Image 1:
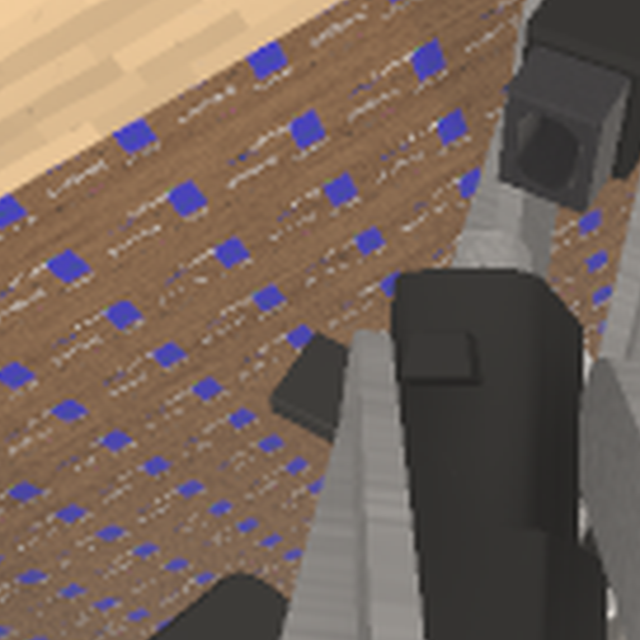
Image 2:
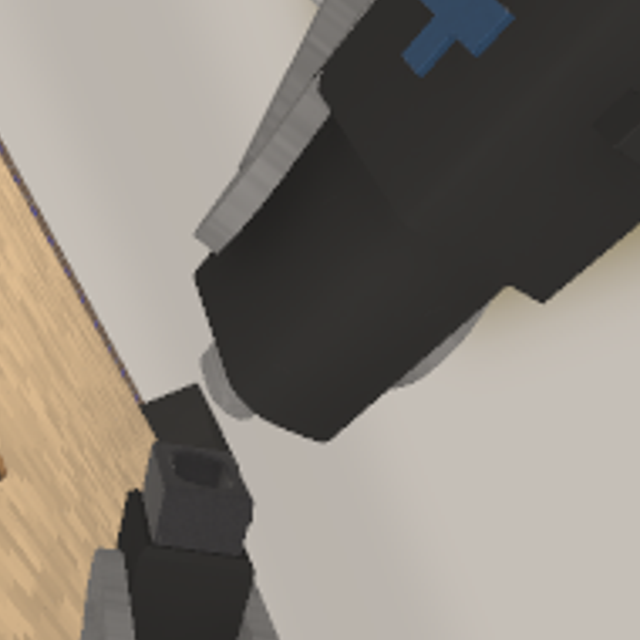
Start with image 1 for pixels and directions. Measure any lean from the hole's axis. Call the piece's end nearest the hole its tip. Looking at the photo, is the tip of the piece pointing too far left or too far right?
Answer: It's pointing too far left.
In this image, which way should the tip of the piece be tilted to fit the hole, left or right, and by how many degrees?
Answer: Right, 28 degrees
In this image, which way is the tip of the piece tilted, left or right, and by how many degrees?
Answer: Left, 28 degrees
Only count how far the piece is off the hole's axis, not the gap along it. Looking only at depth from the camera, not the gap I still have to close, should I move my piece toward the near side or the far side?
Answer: Toward the near side.
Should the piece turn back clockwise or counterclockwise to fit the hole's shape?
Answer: clockwise
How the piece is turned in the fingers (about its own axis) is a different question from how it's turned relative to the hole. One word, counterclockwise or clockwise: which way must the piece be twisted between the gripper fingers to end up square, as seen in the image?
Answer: clockwise
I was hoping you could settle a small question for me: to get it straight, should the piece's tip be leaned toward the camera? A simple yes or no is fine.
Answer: No
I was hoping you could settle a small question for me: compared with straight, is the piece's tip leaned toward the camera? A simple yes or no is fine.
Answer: Yes
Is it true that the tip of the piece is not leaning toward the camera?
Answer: No
